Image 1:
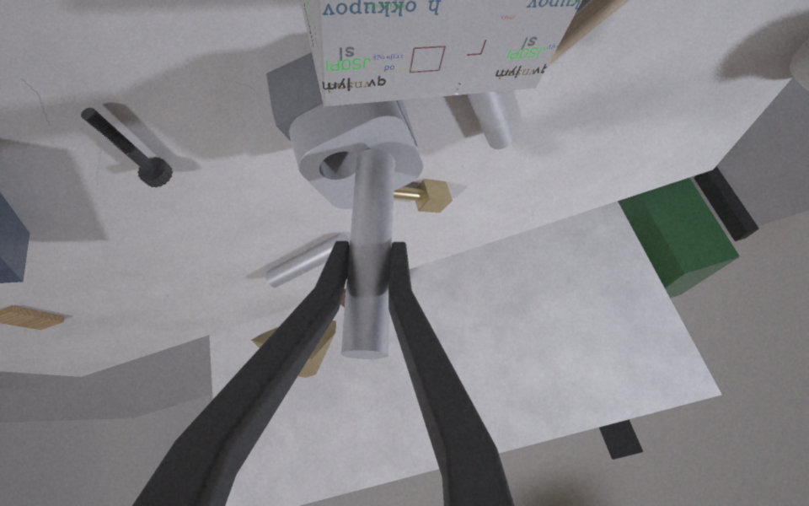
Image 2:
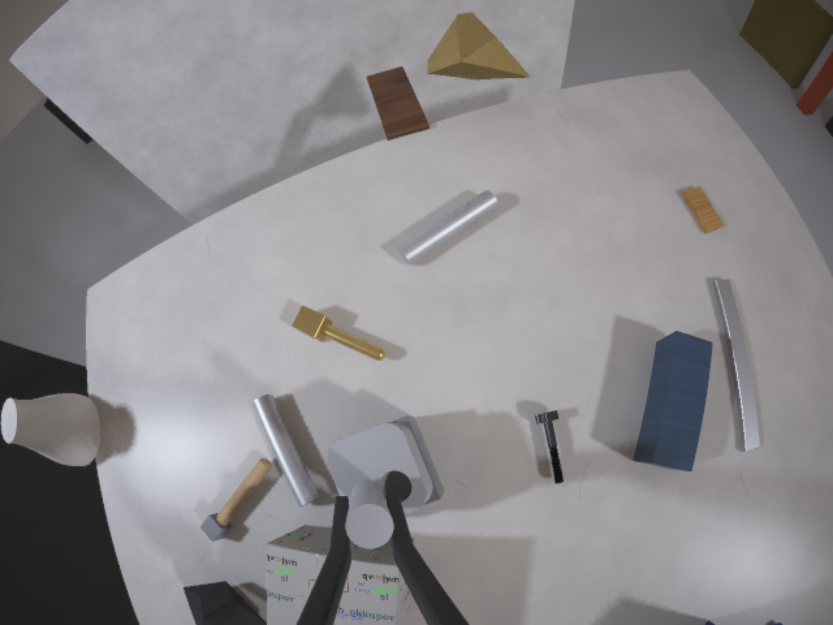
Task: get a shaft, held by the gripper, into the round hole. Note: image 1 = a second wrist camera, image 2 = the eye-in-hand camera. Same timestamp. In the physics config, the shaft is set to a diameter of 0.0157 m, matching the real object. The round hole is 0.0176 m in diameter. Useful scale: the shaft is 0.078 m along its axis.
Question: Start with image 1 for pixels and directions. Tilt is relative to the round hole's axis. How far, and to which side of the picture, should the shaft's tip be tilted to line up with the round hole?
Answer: 19° to the left
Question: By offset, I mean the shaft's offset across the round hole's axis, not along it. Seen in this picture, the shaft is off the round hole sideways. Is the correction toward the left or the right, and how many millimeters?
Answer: Toward the left, 14.4 mm
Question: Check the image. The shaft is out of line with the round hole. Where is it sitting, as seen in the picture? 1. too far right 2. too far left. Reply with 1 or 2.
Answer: 1
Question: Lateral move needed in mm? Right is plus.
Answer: -14.4 mm
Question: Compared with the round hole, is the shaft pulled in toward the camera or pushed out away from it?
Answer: Pulled in
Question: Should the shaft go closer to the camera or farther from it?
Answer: Farther
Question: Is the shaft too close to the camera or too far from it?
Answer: Too close
